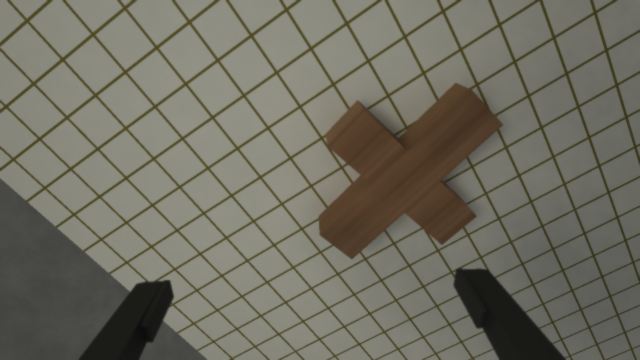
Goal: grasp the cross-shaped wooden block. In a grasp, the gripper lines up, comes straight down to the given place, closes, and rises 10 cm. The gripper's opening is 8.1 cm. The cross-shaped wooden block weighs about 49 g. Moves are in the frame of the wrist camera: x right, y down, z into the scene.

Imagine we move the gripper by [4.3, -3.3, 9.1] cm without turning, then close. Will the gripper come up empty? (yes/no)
no

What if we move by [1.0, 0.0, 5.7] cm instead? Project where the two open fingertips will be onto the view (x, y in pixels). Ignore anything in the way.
[247, 249] and [429, 242]

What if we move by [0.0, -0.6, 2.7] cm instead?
[202, 248] and [427, 240]

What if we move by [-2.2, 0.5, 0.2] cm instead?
[101, 301] and [378, 290]

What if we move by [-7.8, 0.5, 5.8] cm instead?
[49, 261] and [232, 254]
